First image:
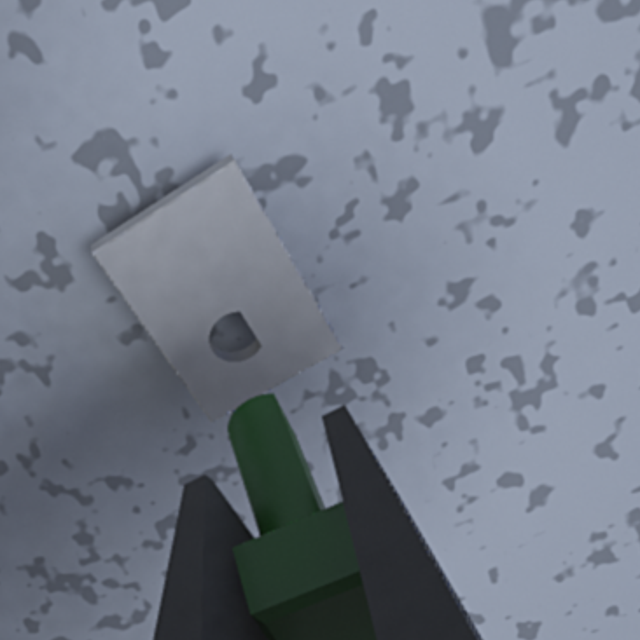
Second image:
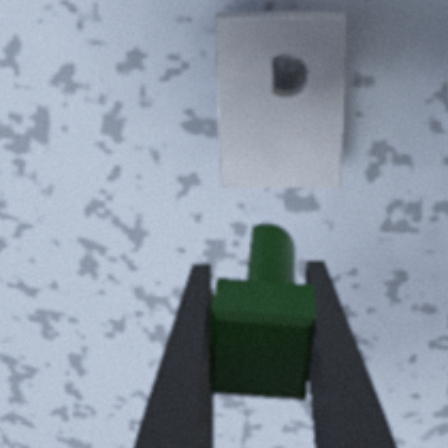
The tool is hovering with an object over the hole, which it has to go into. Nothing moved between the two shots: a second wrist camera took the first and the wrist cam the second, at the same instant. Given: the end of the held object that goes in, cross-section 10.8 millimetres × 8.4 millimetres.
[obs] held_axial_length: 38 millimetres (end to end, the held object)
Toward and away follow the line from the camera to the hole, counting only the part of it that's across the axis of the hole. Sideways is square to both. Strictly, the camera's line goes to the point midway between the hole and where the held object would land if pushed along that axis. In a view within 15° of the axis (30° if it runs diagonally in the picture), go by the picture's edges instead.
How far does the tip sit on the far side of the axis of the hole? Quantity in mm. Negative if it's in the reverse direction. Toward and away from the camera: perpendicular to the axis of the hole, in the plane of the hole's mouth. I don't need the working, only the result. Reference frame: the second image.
+13.9
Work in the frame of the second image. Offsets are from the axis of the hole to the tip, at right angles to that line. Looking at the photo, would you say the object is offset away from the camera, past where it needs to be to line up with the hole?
Yes
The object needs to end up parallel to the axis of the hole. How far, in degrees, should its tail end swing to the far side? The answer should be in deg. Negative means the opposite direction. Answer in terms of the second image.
+7
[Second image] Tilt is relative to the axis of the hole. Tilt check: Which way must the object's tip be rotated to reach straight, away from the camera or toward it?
The tip must be rotated 7° toward the camera.
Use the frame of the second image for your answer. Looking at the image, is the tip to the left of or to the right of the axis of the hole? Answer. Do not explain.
Left
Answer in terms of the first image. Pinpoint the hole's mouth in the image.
[236, 337]
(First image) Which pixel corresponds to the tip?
[265, 424]
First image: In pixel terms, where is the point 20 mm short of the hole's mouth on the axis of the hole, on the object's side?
[253, 385]
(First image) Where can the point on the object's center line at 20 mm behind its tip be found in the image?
[301, 522]
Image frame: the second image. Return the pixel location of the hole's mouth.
[285, 76]
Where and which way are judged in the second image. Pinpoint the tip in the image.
[266, 248]
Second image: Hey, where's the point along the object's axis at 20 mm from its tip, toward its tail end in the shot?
[263, 301]
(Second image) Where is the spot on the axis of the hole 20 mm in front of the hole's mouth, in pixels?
[283, 108]
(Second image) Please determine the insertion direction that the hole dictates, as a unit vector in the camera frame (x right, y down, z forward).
[0.01, -0.46, 0.89]
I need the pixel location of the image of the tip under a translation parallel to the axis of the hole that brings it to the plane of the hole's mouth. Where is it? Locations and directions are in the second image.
[275, 128]
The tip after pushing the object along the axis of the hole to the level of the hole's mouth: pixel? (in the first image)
[213, 276]
